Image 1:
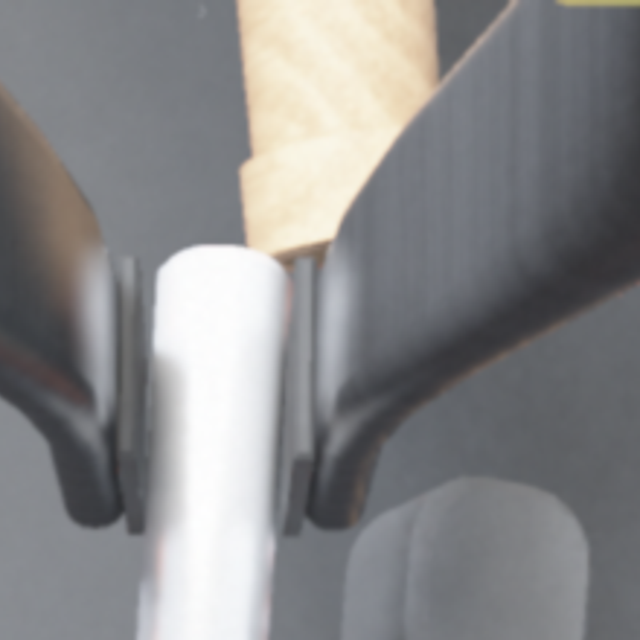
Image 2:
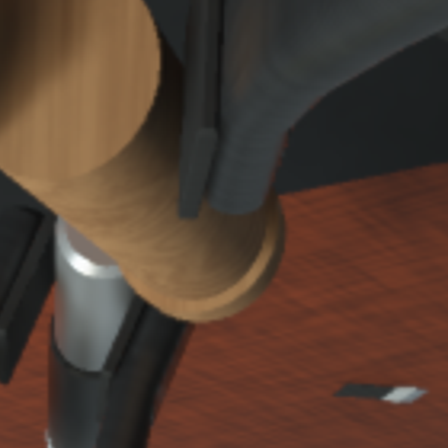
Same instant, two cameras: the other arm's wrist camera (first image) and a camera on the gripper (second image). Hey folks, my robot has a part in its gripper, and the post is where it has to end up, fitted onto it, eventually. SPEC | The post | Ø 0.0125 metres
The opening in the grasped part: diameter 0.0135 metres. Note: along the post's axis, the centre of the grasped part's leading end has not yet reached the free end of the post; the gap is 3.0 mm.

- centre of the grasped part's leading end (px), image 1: (355, 252)
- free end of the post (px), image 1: (226, 269)
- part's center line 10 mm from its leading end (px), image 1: (345, 130)
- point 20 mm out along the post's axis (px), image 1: (241, 35)
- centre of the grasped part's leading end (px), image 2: (204, 238)
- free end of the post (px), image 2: (106, 225)
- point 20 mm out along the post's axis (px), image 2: (113, 163)
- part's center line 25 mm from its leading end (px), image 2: (165, 194)
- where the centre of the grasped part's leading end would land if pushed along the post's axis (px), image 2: (202, 246)
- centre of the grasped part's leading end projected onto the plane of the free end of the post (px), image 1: (352, 285)

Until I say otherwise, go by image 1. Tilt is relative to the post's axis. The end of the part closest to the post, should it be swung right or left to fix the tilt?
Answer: It should be swung left.

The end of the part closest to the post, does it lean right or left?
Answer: It leans right.

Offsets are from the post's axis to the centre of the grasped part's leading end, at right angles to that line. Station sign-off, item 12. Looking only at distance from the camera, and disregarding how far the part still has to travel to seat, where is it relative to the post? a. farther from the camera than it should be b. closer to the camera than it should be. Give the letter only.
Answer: a

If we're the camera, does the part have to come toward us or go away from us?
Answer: toward us

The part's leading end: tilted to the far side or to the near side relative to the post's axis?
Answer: far side

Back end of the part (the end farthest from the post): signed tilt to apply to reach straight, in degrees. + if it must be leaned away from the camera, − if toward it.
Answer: 14°

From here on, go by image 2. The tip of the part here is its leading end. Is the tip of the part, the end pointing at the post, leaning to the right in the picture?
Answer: Yes
